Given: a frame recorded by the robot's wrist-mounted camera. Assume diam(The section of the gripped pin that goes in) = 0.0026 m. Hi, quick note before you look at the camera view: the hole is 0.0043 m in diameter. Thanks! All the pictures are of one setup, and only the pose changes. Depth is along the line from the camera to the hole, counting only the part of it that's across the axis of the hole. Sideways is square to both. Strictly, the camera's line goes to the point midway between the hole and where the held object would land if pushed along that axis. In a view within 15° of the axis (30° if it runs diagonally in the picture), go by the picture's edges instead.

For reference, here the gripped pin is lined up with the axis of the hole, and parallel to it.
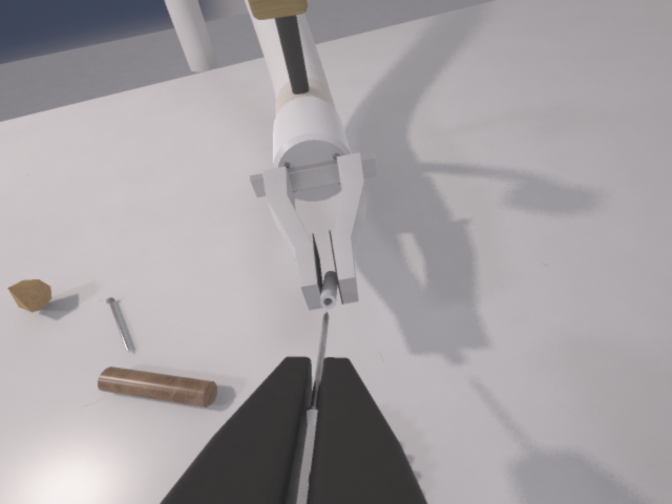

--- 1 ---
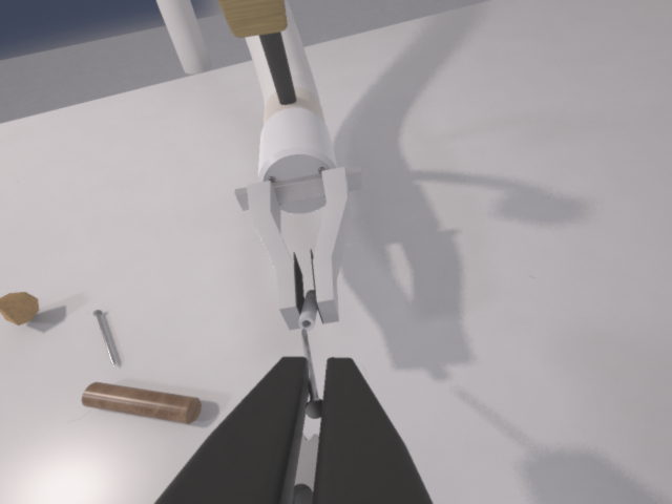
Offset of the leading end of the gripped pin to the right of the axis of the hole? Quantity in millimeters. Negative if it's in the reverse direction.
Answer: -0.9
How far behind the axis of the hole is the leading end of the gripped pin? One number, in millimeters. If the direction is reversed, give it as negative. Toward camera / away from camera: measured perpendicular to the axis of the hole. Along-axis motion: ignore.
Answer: -1.8
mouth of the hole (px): (306,324)
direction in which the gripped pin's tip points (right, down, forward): [-0.17, -0.17, 0.97]

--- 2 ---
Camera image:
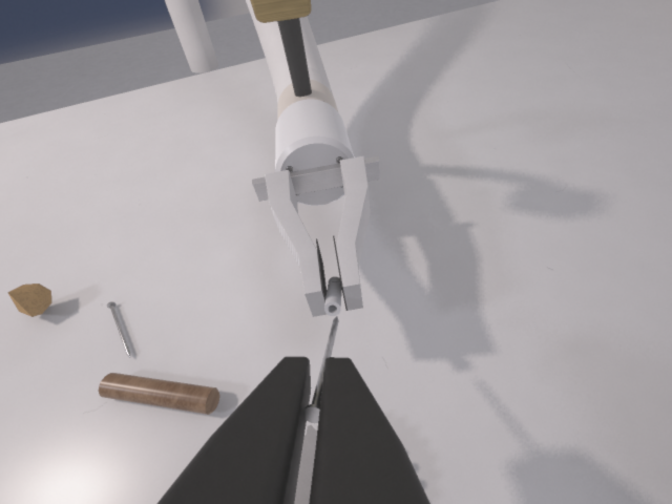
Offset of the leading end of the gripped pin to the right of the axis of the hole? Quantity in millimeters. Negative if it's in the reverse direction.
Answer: 2.3
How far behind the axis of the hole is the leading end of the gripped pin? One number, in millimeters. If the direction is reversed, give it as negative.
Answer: 0.0
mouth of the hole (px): (332,309)
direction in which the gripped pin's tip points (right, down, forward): [0.12, -0.30, 0.94]

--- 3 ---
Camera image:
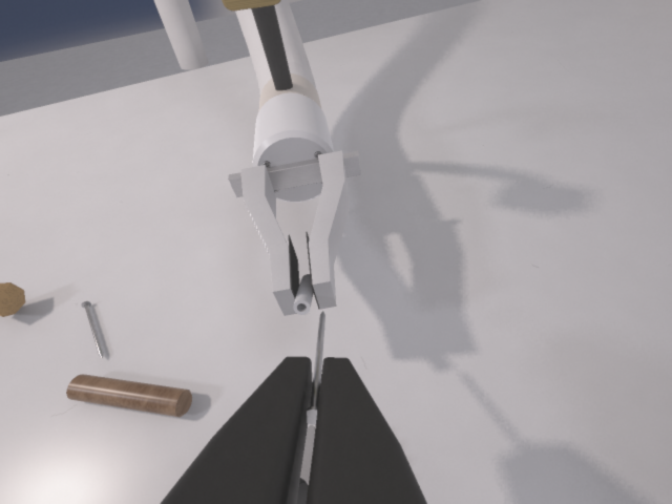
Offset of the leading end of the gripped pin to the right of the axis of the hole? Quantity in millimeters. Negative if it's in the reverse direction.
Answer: 9.4
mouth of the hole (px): (301,307)
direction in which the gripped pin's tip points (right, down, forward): [0.01, -0.36, 0.93]

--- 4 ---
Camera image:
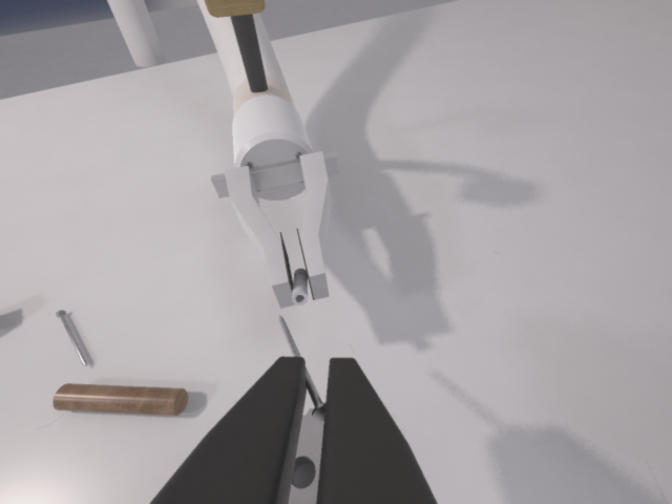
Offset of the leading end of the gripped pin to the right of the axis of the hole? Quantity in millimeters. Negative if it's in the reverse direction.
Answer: -8.5
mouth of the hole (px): (299,298)
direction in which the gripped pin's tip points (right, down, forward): [-0.38, -0.33, 0.86]

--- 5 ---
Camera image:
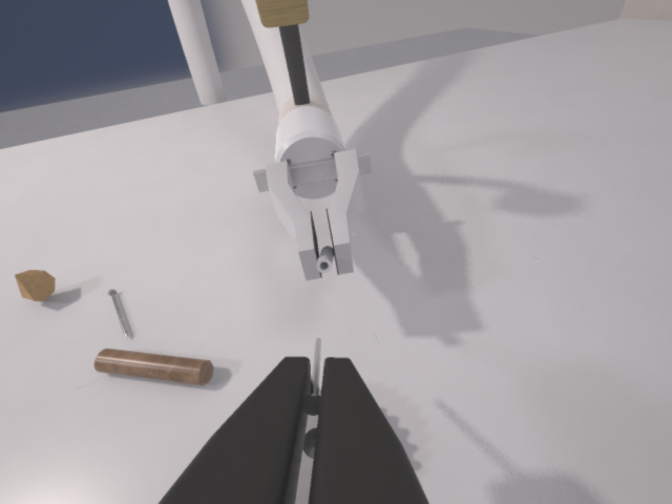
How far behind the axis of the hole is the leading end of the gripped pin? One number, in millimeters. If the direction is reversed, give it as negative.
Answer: 26.5
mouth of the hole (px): (324,265)
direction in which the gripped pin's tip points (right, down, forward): [-0.03, -0.07, 1.00]

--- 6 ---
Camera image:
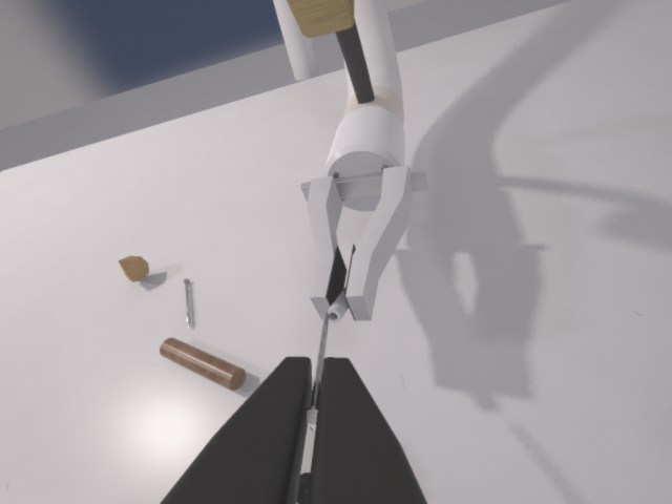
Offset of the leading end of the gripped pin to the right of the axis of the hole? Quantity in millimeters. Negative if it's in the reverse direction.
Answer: -3.6
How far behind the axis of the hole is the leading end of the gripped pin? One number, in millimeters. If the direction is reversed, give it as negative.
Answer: -5.2
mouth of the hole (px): (333,316)
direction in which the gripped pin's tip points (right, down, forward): [0.04, -0.36, 0.93]

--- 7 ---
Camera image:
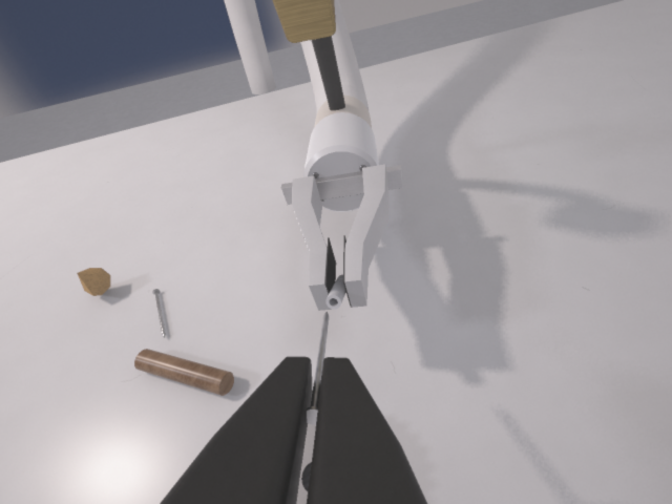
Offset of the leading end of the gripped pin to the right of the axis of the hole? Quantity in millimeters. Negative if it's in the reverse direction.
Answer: -0.9
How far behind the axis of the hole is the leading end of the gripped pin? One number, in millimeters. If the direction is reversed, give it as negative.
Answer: -1.9
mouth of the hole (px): (333,302)
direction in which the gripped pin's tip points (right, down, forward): [0.04, -0.36, 0.93]
